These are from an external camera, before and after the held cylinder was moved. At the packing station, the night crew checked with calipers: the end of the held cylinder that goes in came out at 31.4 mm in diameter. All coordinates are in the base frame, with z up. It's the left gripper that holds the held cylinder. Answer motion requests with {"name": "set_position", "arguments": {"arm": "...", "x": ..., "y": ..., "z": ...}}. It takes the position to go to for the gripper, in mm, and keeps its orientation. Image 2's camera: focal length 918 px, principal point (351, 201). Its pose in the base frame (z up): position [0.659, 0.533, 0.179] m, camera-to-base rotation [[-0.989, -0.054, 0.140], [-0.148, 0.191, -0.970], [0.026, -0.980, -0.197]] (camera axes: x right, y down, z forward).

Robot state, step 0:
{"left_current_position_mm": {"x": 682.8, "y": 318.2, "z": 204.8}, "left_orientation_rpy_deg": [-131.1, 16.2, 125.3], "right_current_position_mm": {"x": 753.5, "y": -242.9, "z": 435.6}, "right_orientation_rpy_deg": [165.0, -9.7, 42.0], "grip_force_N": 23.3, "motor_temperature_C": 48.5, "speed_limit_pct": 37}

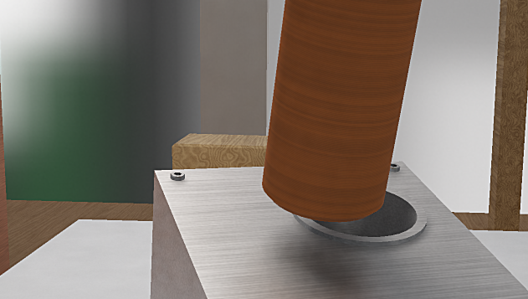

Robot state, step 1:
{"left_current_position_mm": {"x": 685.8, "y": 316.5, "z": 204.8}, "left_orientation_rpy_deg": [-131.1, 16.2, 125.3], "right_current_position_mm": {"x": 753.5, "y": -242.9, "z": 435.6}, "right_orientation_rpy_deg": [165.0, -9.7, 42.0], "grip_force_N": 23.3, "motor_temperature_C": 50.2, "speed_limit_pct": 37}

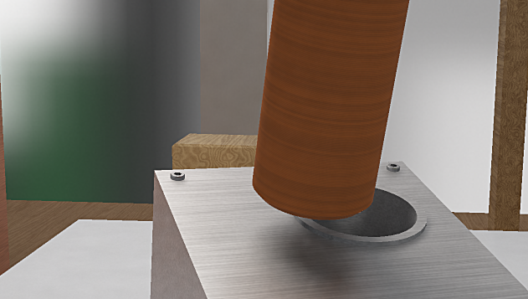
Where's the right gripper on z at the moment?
435.6
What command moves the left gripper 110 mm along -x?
{"name": "set_position", "arguments": {"arm": "left", "x": 575.8, "y": 316.5, "z": 204.8}}
